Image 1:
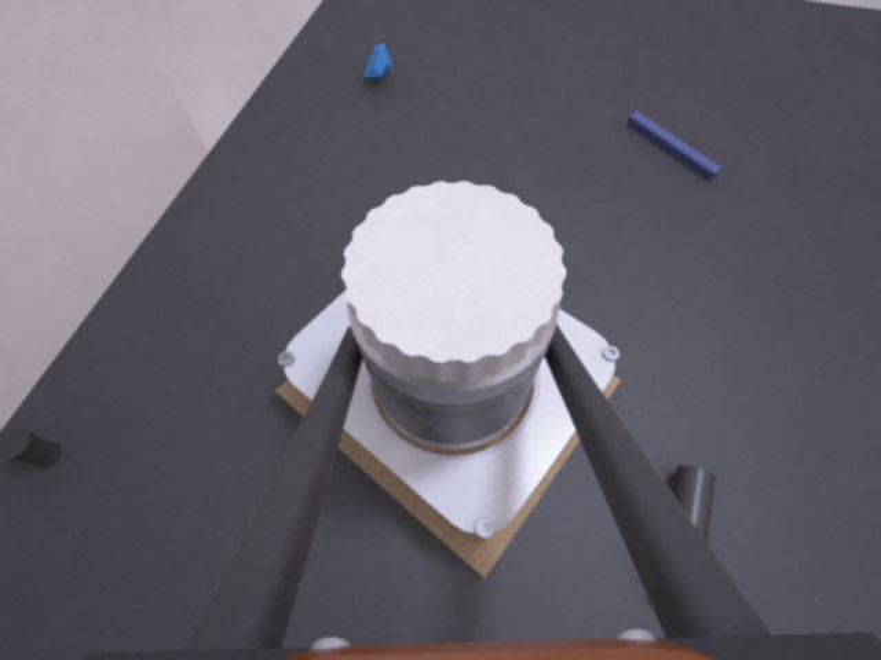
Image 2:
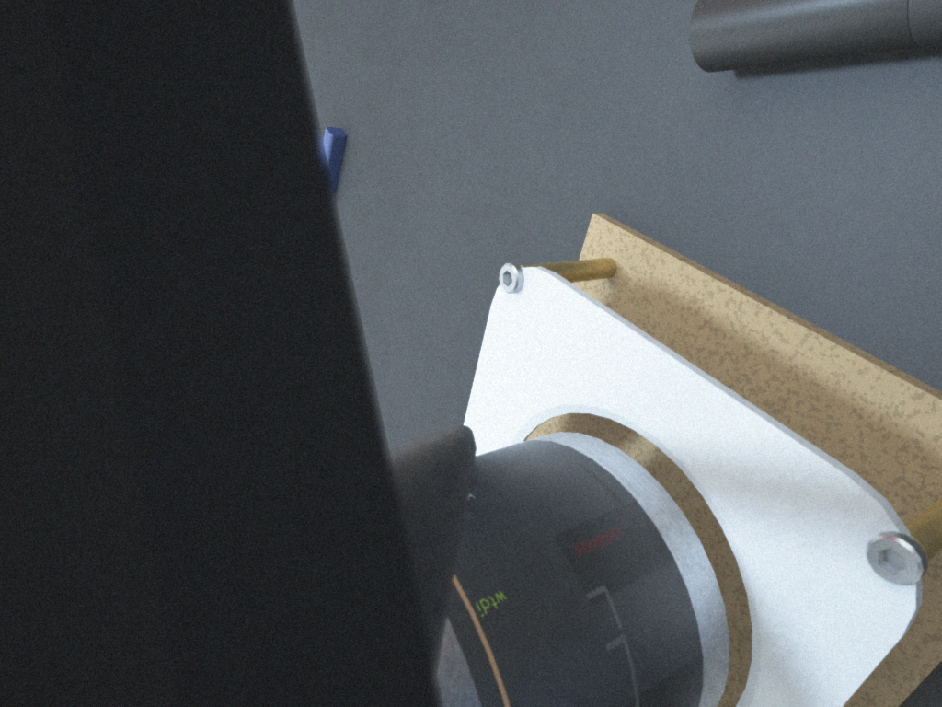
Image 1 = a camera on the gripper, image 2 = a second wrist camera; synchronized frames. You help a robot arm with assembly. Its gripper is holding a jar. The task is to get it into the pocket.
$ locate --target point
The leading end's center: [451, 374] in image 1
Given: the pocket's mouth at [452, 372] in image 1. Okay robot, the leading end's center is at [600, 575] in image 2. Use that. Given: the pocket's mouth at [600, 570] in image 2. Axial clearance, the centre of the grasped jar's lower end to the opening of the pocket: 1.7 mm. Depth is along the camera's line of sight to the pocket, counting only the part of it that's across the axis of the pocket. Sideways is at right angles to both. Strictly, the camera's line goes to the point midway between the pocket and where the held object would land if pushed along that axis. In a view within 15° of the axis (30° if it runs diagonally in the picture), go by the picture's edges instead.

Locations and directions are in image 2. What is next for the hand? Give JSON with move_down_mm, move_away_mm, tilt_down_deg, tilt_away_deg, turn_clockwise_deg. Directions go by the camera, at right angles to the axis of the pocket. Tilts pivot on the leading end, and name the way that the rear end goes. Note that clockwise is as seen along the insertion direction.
{"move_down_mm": -0.9, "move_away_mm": 1.3, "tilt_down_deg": 0, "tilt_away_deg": 0, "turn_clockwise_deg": 0}
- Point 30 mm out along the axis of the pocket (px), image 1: [453, 336]
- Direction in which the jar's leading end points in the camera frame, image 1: [0.02, 0.48, 0.88]
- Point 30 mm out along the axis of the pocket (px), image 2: [482, 628]
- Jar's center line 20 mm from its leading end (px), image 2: [524, 613]
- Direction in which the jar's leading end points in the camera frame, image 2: [0.81, -0.15, 0.56]
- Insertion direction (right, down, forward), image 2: [0.81, -0.15, 0.56]
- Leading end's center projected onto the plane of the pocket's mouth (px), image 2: [605, 572]
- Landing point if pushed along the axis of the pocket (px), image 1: [451, 376]
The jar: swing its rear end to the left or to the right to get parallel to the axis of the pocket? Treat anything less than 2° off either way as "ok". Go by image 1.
ok
